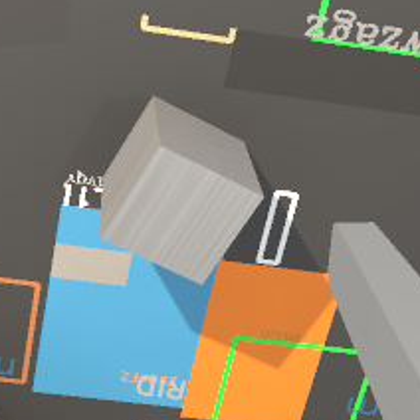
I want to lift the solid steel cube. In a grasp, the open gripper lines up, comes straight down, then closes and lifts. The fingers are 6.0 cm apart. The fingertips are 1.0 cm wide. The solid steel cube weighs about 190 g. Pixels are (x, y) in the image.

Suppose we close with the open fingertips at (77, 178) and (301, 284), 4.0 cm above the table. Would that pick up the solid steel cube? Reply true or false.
false
